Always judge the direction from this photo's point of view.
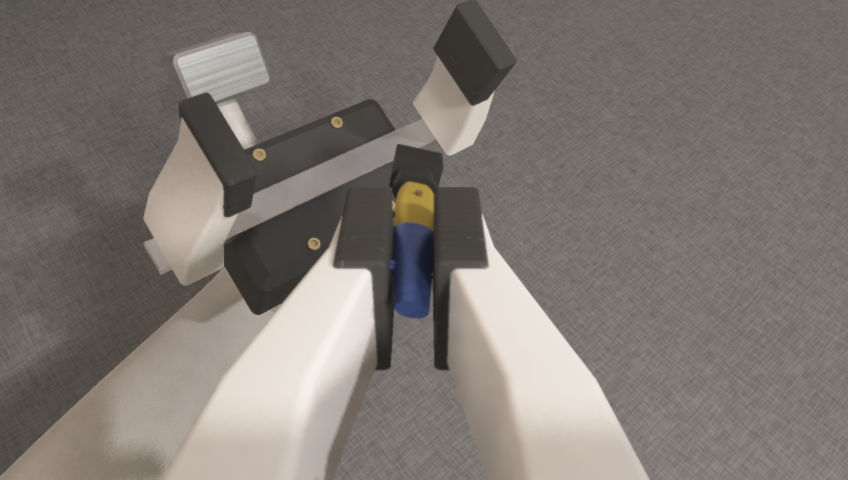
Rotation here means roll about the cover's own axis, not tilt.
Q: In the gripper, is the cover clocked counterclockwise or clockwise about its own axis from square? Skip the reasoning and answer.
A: Clockwise
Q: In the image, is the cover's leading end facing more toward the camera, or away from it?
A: Away
